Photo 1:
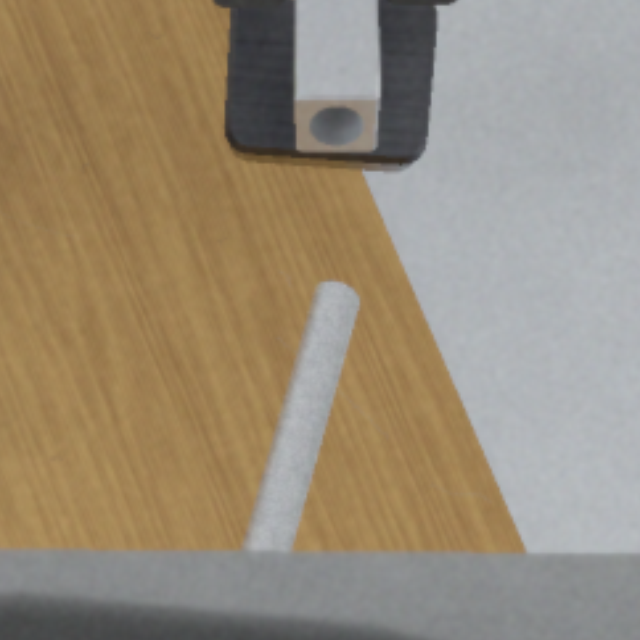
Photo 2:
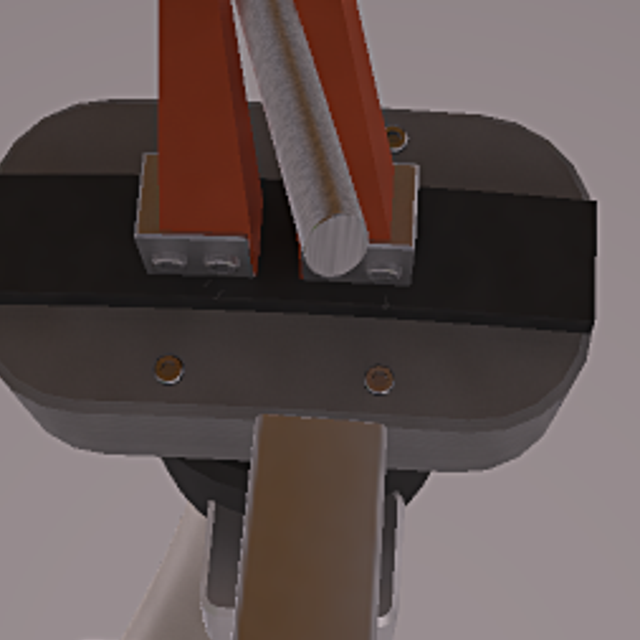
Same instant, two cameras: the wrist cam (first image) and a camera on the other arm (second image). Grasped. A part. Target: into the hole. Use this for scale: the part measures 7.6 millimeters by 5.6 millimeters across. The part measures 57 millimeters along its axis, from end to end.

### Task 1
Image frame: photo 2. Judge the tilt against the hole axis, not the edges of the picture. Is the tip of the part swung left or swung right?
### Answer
It's swung right.

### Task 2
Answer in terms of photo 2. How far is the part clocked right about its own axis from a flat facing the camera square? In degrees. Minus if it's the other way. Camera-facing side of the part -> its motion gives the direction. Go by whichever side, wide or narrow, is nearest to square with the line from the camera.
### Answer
16

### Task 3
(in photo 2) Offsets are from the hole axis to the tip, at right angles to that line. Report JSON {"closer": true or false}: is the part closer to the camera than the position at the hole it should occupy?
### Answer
{"closer": true}

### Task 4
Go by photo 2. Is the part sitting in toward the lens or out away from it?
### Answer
in

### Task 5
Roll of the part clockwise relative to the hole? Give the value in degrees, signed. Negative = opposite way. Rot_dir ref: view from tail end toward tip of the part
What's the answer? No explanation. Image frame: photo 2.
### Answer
-2
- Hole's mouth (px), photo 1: [336, 126]
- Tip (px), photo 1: [337, 295]
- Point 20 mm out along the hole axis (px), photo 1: [337, 277]
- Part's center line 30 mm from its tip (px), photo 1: [273, 524]
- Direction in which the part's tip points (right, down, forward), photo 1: [0.26, -0.94, 0.21]
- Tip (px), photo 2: [336, 246]
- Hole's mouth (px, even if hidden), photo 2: [318, 462]
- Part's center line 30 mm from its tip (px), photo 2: [276, 42]
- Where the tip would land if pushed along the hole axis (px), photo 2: [321, 432]
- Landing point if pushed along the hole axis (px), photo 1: [336, 143]

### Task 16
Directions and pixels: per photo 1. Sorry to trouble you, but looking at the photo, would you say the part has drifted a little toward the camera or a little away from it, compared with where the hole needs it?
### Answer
away

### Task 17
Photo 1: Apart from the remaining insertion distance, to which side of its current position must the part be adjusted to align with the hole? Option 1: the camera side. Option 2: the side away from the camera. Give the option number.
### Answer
1
